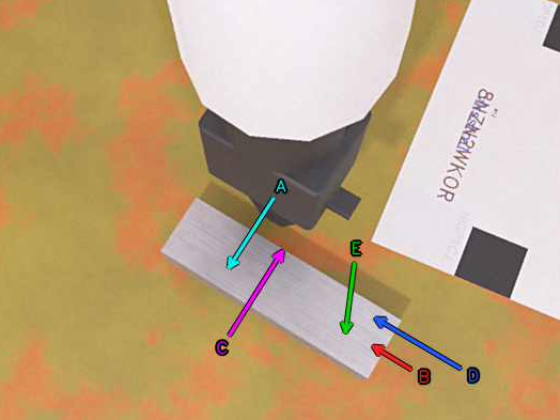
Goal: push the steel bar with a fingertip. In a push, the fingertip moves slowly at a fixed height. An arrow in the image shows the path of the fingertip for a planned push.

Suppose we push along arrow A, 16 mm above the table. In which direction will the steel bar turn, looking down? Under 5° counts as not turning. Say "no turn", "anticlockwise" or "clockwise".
anticlockwise

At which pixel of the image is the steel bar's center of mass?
(279, 288)

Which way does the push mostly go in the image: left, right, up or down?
down

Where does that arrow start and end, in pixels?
From (273, 198) to (229, 267)
